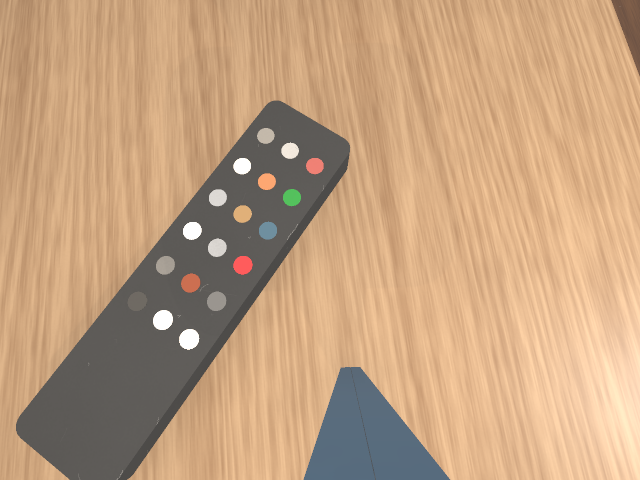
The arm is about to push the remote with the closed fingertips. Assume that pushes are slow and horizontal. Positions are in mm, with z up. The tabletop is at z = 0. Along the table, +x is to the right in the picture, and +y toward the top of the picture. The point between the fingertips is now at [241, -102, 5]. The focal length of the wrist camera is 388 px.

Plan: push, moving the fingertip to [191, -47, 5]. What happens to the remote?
It slides, and turns counterclockwise by about 20° (seen from above).
